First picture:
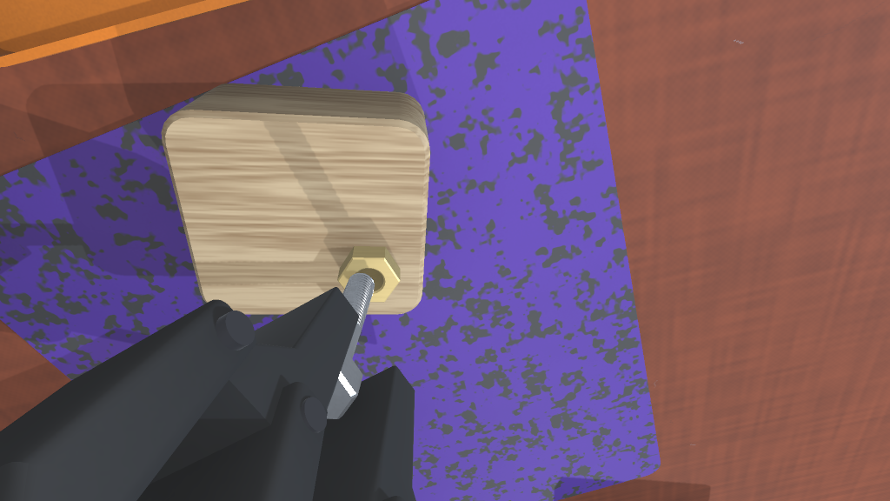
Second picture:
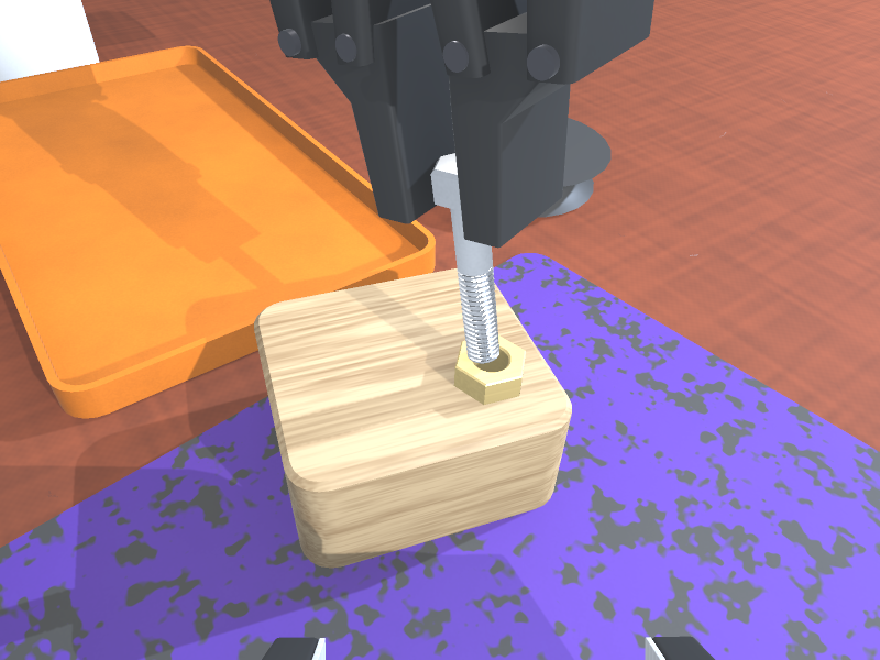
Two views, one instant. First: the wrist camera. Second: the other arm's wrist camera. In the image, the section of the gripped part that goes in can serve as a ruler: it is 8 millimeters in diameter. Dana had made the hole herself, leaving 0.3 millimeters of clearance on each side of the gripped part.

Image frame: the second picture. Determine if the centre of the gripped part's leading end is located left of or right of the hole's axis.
left
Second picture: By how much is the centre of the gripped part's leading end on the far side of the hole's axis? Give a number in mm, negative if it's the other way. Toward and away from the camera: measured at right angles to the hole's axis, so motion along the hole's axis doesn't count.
-0.8
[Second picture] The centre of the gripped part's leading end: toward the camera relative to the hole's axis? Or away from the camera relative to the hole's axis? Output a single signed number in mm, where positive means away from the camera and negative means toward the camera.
-0.8
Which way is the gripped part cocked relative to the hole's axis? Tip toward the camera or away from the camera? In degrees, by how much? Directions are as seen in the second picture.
5° toward
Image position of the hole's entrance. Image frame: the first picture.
(368, 281)
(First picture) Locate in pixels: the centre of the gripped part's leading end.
(361, 284)
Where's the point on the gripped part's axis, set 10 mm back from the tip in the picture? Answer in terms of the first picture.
(355, 301)
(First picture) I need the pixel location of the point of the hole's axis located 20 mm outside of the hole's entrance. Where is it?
(364, 326)
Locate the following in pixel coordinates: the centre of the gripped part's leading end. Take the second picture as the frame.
(483, 353)
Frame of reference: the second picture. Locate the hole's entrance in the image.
(491, 357)
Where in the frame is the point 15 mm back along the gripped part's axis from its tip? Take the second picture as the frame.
(478, 301)
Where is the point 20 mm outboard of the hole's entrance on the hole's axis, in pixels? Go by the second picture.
(498, 292)
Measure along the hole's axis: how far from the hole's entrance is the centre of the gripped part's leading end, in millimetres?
1.9 mm
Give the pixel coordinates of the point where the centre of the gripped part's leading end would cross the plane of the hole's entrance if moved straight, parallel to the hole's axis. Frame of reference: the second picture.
(482, 359)
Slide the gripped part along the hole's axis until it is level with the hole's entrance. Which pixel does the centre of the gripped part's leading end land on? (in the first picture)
(361, 280)
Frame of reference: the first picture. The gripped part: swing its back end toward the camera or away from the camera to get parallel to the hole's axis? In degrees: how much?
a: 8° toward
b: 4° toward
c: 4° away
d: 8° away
d
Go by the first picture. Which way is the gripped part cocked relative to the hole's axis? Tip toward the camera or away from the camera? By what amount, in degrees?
8° away
